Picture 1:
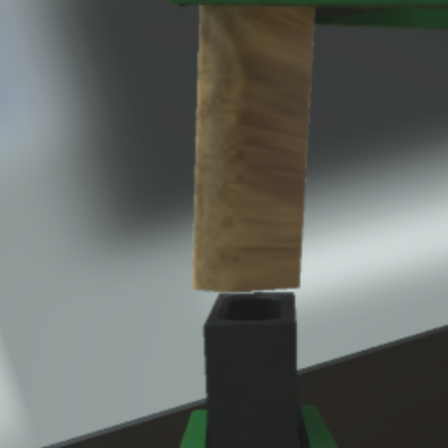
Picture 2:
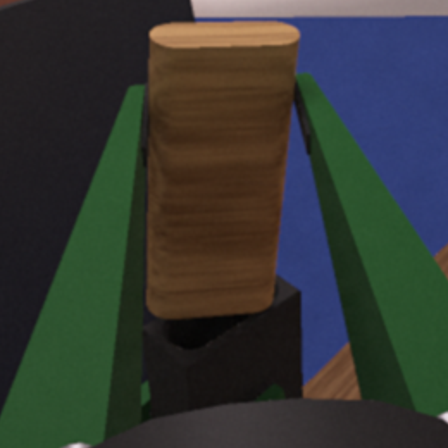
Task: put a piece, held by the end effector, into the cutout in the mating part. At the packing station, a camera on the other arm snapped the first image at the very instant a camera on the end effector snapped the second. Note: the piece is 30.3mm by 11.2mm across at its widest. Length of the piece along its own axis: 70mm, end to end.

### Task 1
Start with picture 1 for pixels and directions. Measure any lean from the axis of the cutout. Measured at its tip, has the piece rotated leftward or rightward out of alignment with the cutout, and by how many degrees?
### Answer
Leftward, 4°
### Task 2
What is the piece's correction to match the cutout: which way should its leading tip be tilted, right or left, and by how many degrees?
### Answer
Right, 4 degrees
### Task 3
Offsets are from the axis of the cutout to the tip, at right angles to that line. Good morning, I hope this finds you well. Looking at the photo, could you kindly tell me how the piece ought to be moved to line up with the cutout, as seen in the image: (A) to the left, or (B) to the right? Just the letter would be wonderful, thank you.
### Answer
B
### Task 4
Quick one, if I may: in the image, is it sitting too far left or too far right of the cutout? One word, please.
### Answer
left
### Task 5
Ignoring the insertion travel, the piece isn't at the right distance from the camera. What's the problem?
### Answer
It's too close to the camera.
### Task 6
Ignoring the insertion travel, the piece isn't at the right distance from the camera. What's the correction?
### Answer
Move it farther from the camera.
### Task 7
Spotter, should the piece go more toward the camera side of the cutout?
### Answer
No
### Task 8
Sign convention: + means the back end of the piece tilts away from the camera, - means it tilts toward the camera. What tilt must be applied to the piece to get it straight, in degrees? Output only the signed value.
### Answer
-5
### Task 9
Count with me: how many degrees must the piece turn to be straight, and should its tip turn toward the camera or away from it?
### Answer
5 degrees, away from the camera.
